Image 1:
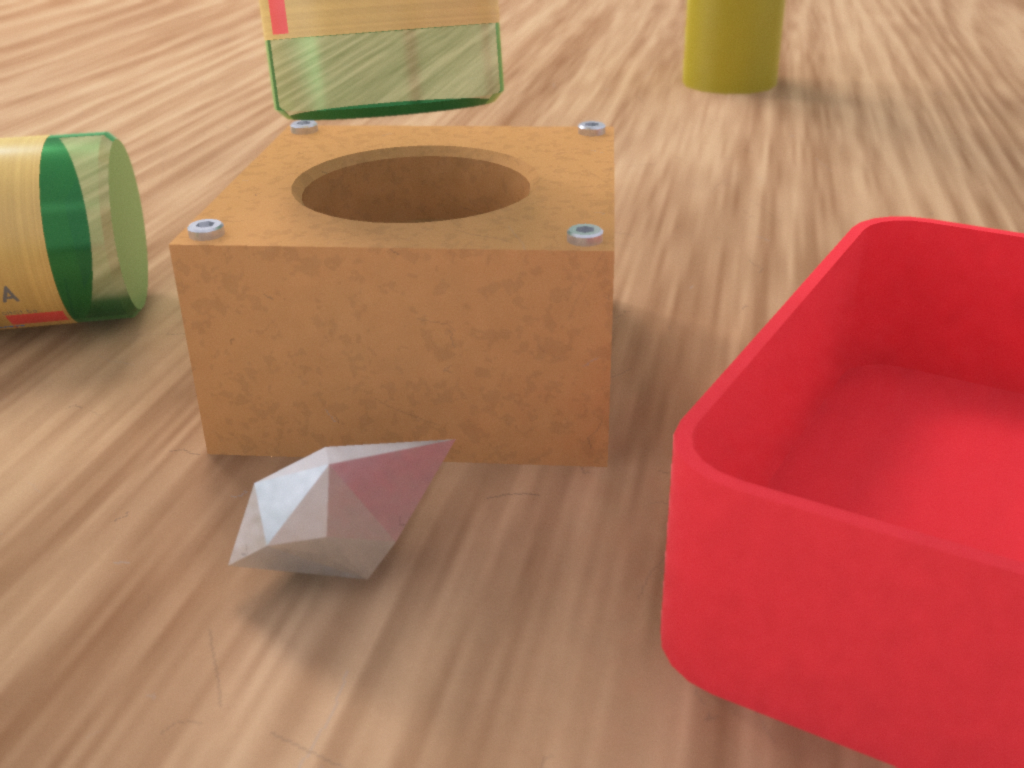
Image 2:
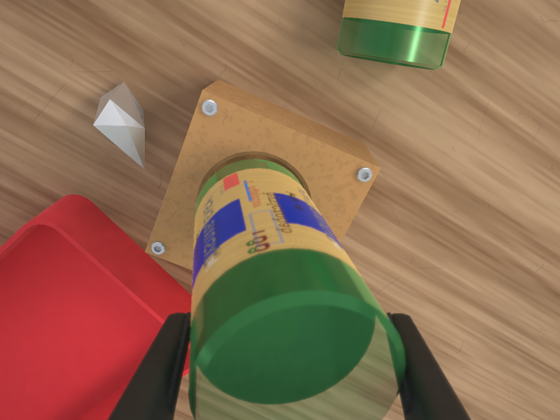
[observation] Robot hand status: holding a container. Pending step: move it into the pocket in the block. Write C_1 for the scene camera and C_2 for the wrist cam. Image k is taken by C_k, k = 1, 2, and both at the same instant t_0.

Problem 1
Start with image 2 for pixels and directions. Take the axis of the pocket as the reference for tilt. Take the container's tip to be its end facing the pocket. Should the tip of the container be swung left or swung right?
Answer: It should be swung right.

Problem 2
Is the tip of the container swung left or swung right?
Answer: It's swung left.

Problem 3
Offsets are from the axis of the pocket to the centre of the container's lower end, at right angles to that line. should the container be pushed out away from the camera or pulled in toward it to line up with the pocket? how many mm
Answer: pushed out away from the camera, 4 mm

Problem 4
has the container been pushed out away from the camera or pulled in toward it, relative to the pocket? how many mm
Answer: pulled in toward the camera, 4 mm

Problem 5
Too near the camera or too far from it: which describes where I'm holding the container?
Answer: Too near the camera.
